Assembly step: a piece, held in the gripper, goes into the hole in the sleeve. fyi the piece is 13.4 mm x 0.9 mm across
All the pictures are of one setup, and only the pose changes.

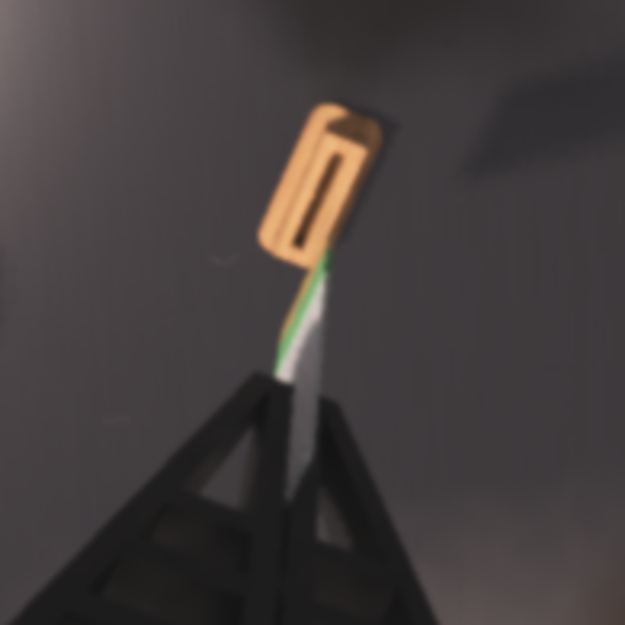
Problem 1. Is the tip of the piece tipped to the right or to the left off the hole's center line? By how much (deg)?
0 degrees
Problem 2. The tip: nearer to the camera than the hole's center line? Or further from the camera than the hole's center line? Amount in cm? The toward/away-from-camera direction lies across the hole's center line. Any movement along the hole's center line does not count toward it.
0.00 cm
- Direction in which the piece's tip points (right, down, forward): [0.00, -0.29, 0.96]

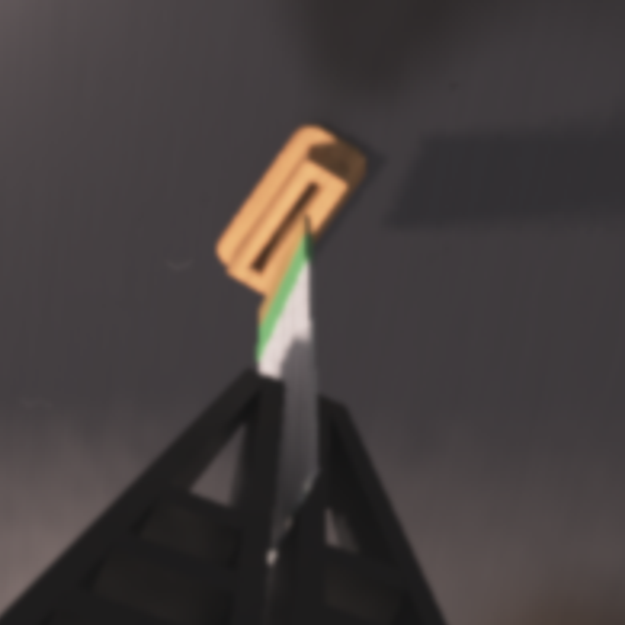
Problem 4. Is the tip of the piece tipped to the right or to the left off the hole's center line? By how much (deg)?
7 degrees left
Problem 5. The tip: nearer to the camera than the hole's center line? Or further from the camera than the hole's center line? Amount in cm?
0.20 cm nearer
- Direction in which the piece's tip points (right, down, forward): [-0.07, -0.38, 0.92]

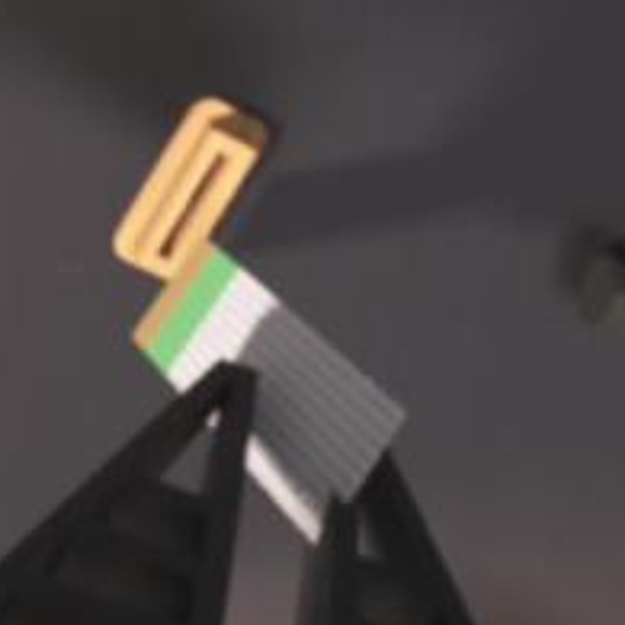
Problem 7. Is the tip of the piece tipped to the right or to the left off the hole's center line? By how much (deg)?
18 degrees left
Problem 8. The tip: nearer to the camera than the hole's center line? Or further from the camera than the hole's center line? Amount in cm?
0.54 cm further
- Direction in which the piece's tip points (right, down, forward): [-0.51, -0.24, 0.83]

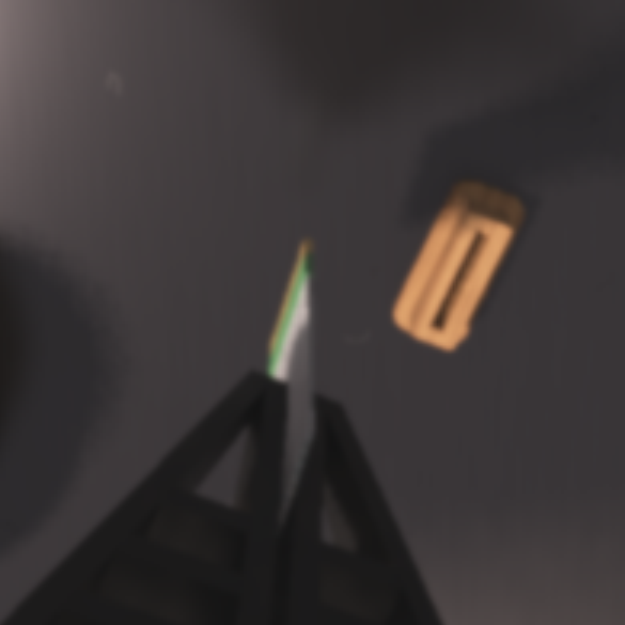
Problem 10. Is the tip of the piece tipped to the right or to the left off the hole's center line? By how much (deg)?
3 degrees left
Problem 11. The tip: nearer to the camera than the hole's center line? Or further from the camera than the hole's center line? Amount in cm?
0.60 cm nearer
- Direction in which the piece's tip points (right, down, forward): [-0.06, -0.24, 0.97]
